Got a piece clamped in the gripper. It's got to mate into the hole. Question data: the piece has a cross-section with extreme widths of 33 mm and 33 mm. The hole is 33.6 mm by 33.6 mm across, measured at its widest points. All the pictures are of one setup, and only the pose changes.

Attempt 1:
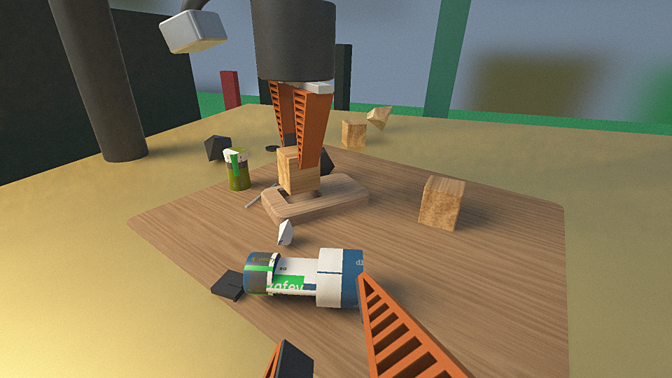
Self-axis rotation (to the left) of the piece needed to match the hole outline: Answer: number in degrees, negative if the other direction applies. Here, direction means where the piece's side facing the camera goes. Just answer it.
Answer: 0
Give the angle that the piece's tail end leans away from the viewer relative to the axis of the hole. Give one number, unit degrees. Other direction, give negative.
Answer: 0
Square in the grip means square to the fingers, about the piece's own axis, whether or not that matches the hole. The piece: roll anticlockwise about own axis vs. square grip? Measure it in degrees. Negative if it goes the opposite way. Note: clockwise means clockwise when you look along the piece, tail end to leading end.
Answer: 0
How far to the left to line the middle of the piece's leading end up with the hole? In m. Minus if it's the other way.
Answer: 0.0000
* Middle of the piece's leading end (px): (299, 185)
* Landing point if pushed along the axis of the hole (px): (299, 192)

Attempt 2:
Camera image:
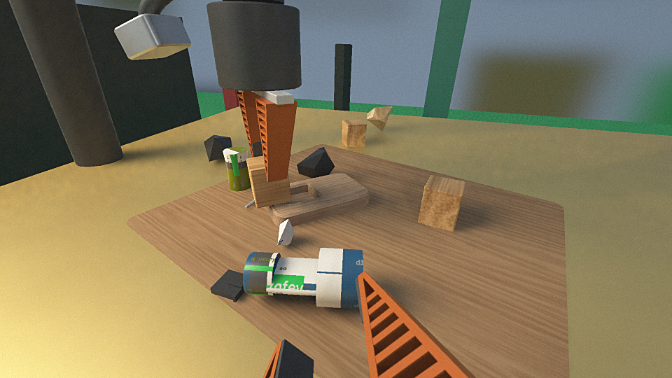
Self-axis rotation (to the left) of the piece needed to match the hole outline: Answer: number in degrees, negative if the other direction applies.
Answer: -8
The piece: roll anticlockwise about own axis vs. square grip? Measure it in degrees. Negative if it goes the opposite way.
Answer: -8
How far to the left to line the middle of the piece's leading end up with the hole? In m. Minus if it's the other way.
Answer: -0.0280
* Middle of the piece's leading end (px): (271, 197)
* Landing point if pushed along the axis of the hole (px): (271, 199)

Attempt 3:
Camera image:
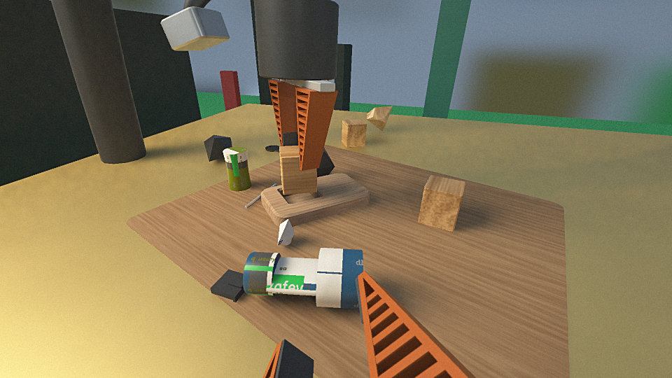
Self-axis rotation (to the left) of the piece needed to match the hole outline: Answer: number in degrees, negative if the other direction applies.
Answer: -17
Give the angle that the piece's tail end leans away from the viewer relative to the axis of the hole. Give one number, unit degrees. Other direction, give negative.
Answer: 0
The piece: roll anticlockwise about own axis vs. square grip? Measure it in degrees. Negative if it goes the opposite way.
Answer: -17
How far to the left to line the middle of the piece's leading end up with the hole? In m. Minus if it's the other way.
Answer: -0.0006
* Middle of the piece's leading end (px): (298, 186)
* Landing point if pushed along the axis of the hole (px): (299, 193)

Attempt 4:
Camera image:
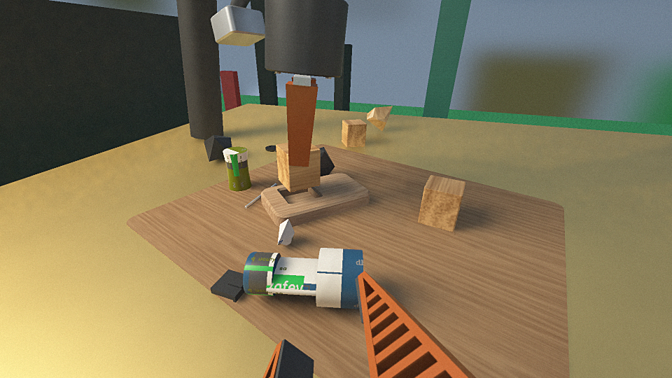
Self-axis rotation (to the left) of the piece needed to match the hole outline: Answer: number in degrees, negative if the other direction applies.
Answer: 0
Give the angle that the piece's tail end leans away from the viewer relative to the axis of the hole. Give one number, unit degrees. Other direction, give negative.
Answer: 0
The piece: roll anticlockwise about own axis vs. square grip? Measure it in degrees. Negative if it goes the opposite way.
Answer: +25
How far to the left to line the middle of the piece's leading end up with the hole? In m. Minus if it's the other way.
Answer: -0.0002
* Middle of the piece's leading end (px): (299, 182)
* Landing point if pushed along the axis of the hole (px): (299, 192)

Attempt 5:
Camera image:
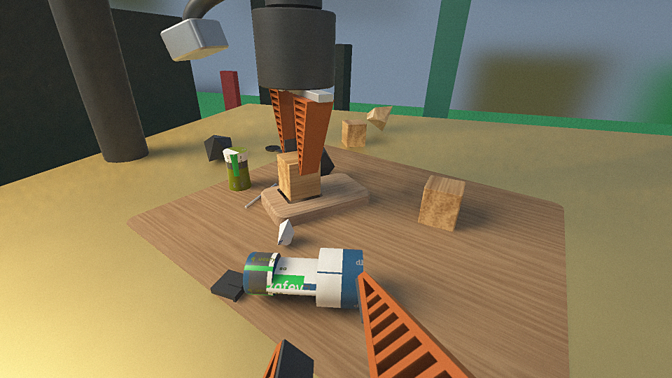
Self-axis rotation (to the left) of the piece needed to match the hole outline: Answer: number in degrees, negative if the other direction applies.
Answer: 0
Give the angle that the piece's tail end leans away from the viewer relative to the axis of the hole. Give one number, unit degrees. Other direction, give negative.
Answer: 0
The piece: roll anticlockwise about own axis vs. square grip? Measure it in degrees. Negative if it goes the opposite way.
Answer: 0
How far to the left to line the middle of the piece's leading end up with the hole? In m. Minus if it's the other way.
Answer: 0.0000
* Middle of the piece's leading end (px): (299, 191)
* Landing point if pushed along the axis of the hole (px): (299, 192)

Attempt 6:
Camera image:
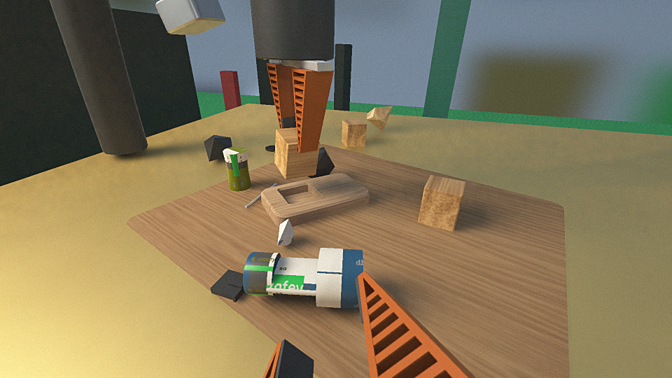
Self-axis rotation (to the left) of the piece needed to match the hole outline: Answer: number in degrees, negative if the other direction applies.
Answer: 0
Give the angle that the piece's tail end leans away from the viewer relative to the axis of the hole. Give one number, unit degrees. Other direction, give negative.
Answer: -10
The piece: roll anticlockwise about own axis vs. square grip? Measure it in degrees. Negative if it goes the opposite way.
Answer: 0
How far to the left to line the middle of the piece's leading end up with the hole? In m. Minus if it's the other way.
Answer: -0.0038
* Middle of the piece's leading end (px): (294, 168)
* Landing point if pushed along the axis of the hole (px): (295, 188)

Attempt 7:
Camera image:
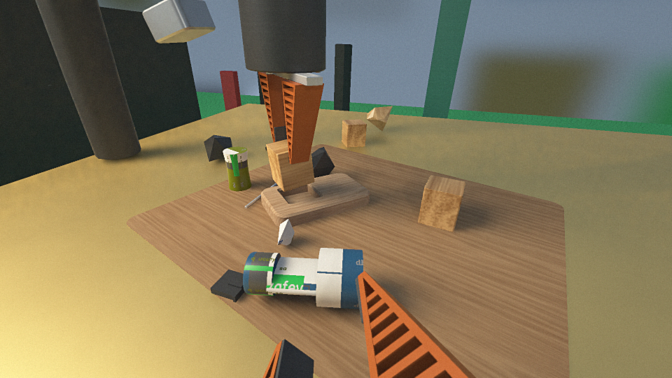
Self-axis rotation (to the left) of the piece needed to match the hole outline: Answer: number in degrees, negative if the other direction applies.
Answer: 0
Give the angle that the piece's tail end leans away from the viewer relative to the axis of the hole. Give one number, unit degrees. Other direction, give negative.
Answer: -2
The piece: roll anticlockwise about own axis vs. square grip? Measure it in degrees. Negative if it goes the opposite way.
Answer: 0
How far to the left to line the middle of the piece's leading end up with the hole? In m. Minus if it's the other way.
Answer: -0.0057
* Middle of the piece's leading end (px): (293, 180)
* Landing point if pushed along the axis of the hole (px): (294, 193)

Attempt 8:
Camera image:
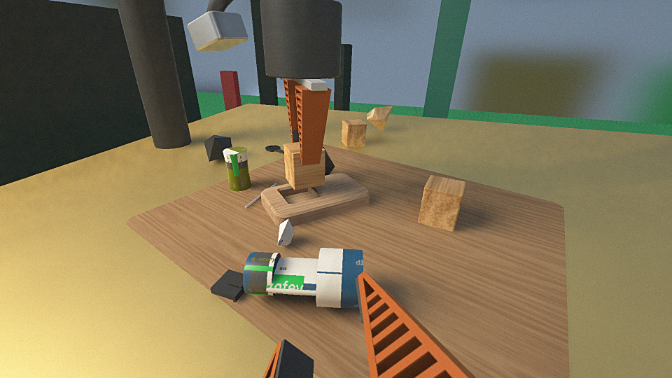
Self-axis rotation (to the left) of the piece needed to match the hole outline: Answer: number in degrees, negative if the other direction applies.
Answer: -5
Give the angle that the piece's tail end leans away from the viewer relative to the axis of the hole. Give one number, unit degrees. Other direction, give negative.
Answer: 0
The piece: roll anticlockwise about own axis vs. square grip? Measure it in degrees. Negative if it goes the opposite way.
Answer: +6
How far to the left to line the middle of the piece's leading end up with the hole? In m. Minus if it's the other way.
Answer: +0.0059
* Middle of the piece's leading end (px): (304, 181)
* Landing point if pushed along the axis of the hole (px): (305, 189)
